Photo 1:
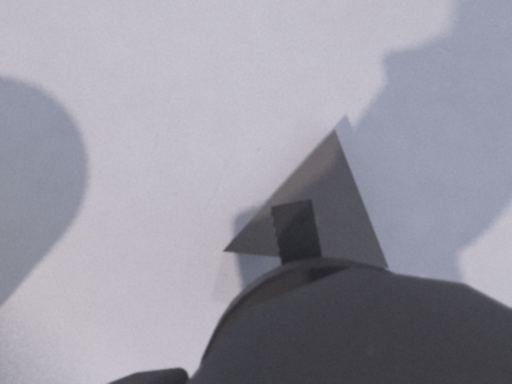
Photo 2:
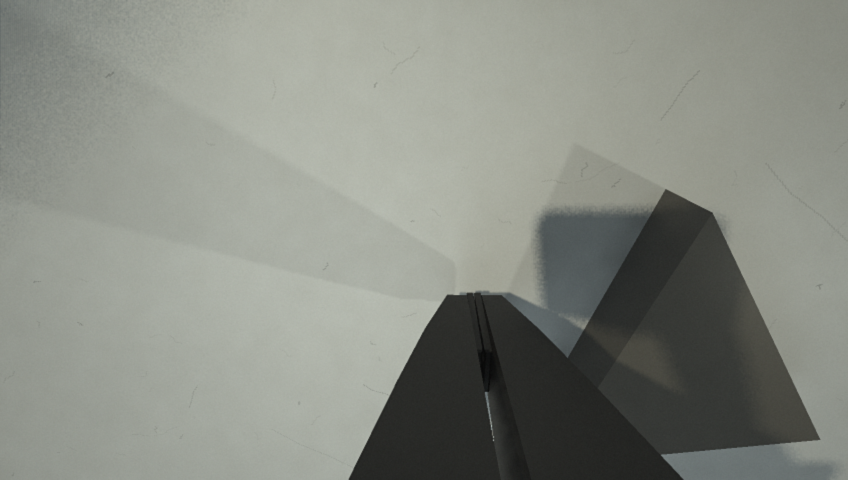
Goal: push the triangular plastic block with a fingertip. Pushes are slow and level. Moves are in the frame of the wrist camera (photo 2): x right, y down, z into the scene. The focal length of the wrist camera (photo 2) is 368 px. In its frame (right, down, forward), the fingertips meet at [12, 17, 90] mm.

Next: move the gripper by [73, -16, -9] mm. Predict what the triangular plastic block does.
It slides, and turns clockwise by about 45° (seen from above).

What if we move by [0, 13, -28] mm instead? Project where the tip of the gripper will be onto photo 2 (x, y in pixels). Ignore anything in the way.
[494, 418]

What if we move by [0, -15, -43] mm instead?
[516, 257]
